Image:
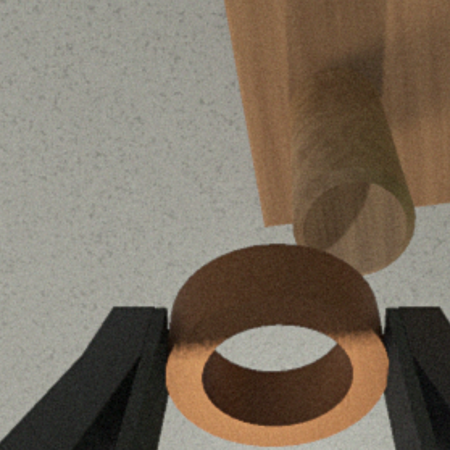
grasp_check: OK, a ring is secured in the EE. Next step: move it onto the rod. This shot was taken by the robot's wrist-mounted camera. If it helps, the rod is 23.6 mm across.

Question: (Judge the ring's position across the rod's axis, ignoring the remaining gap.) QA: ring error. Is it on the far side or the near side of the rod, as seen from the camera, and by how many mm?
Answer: Far side, 7 mm
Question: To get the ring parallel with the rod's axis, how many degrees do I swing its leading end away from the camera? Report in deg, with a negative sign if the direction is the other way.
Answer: 10
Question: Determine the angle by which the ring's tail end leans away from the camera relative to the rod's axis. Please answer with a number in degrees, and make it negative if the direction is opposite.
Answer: 10
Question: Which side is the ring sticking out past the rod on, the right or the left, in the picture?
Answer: left
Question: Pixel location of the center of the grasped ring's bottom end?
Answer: (274, 323)
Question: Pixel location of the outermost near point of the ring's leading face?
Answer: (265, 243)
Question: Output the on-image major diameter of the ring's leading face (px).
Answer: 207
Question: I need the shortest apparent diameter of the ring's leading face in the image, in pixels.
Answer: 148
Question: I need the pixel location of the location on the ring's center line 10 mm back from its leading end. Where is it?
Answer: (277, 365)
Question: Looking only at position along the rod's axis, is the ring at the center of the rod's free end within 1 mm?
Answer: no
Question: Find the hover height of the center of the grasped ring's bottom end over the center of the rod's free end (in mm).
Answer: 19
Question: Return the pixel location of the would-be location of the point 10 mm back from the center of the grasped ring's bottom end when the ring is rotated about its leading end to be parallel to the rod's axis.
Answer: (274, 358)
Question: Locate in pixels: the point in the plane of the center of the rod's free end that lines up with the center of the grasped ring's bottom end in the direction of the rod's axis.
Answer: (275, 268)
